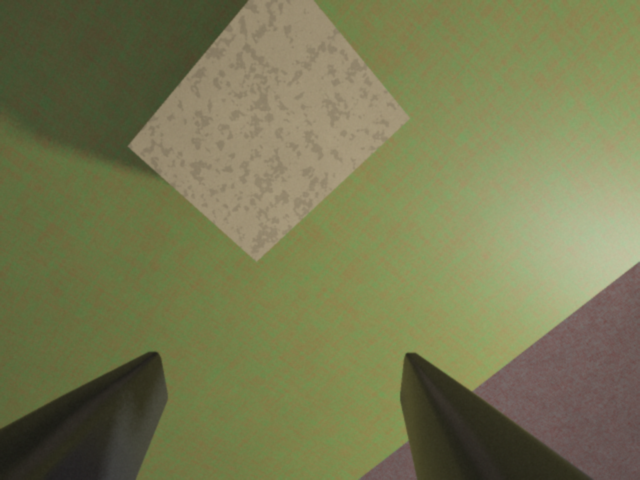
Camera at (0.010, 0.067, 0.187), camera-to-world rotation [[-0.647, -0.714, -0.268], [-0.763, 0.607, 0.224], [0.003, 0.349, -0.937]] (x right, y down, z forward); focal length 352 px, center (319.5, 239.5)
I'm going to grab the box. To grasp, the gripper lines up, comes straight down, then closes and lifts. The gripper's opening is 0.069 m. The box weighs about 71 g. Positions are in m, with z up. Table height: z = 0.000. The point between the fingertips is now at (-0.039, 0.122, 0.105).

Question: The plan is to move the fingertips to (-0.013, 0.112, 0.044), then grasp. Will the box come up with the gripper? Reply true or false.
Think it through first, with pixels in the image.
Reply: Open fingertips: (191, 224) and (352, 224)
Their height above the table: 0.044 m
Way in: clear.
The fingers overlap it by 0.022 m from their tips.
They meet a corner or a slope.
That's too steep for friction to hold.
Answer: false
